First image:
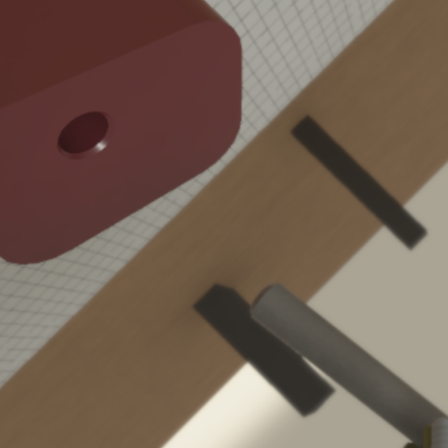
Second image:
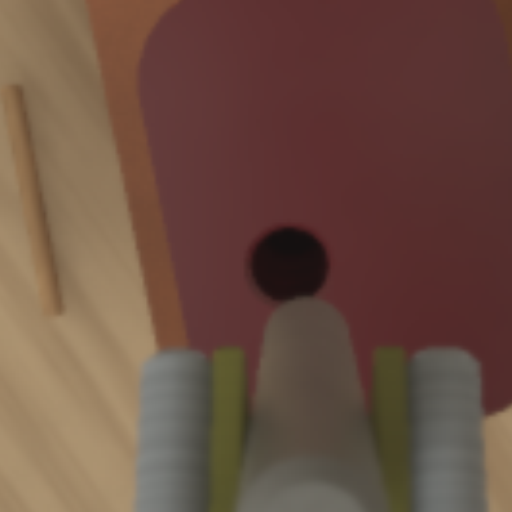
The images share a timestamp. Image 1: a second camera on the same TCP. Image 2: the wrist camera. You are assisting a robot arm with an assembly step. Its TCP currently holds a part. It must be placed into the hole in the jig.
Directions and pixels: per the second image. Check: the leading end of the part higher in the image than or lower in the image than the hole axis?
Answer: Higher
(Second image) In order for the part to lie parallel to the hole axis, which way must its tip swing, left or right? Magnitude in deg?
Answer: 0°
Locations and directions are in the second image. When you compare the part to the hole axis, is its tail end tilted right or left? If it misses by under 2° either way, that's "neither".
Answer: neither
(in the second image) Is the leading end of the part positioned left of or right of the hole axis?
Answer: Right
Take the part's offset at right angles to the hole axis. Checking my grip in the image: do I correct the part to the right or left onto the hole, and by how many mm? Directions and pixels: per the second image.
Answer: Left, 2.1 mm
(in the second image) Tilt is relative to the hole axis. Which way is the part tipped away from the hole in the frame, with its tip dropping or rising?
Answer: dropping
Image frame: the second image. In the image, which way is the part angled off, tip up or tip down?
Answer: Tip down
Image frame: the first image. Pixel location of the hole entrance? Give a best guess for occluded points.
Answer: (87, 136)
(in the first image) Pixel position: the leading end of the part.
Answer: (261, 296)
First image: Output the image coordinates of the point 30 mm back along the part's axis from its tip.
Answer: (386, 394)
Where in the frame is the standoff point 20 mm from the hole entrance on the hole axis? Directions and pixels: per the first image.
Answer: (162, 211)
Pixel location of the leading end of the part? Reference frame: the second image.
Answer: (306, 338)
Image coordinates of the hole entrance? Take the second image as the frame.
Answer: (289, 266)
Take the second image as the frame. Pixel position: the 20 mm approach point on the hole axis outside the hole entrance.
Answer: (288, 307)
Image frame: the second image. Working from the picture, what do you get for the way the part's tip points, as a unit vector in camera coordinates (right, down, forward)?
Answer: [0.02, 0.03, 1.00]
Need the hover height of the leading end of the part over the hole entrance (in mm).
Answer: 43.1 mm
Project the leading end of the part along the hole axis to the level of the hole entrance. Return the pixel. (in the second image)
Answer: (306, 243)
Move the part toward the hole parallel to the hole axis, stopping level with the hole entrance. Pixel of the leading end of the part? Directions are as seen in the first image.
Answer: (102, 138)
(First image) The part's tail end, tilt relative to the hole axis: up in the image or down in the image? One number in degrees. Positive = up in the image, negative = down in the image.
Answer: 7
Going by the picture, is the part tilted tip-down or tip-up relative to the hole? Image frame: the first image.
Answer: tip-down
